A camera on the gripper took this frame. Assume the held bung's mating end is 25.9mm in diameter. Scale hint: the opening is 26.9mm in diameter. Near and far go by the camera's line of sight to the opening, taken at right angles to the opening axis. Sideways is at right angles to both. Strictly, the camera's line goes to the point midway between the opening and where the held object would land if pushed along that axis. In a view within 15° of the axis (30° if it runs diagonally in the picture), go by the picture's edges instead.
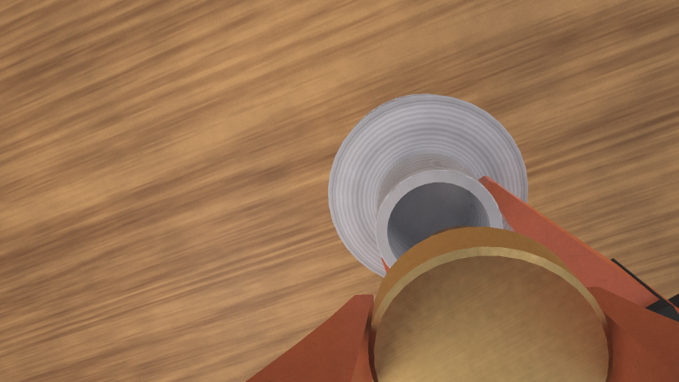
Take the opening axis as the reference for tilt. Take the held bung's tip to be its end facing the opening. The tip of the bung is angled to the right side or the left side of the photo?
It is angled to the right side.
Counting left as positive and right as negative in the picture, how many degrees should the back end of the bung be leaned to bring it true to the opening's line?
-2.2°
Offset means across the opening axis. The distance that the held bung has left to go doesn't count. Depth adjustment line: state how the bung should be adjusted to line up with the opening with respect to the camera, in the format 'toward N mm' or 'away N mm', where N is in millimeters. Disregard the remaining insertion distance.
toward 4.1 mm
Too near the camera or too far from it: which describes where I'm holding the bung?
Too far from it.
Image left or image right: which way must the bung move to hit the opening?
Image left
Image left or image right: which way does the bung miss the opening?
Image right
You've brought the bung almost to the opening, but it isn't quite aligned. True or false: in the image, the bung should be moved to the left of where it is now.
True
